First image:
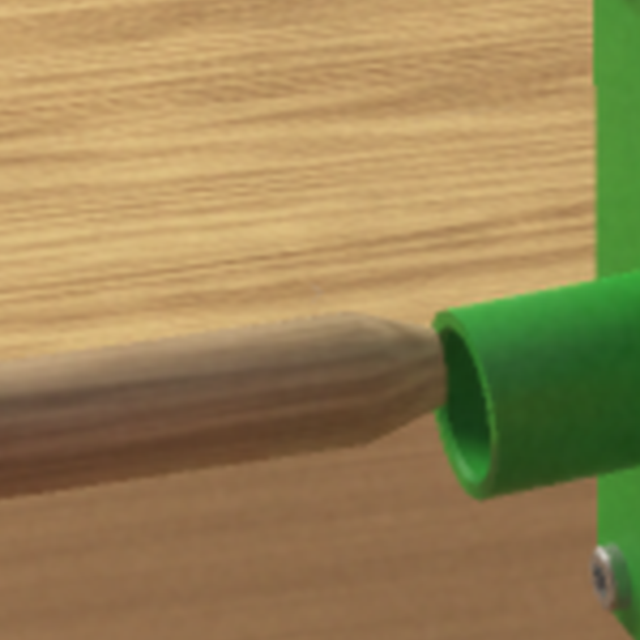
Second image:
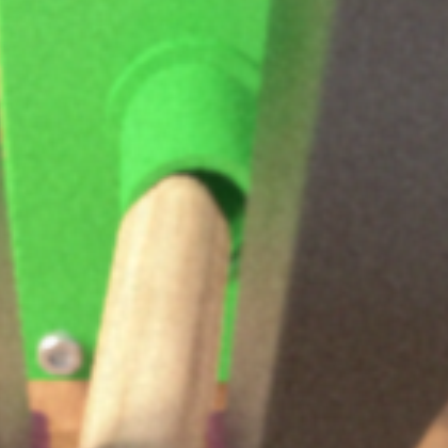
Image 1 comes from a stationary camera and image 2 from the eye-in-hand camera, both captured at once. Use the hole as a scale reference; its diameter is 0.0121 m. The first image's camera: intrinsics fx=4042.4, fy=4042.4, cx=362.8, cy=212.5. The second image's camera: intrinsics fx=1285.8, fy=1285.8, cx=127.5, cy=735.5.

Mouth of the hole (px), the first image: [461, 405]
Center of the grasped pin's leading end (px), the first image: [436, 366]
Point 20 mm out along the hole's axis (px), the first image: [228, 452]
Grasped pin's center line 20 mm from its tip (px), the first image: [196, 401]
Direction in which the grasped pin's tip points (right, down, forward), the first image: [0.97, -0.13, 0.20]
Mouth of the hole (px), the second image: [196, 226]
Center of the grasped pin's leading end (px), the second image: [179, 207]
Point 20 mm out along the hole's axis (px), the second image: [202, 342]
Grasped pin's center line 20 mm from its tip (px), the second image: [163, 323]
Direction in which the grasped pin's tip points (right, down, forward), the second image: [0.10, -0.79, 0.61]
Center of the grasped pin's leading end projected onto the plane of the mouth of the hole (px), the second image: [179, 199]
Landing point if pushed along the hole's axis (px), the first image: [452, 362]

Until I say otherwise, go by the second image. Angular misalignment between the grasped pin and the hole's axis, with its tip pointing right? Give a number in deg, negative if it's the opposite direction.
+6

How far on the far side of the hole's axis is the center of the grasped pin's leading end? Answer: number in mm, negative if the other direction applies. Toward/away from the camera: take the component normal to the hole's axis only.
-3.1

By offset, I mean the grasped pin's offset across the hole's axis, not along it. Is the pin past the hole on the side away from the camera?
No
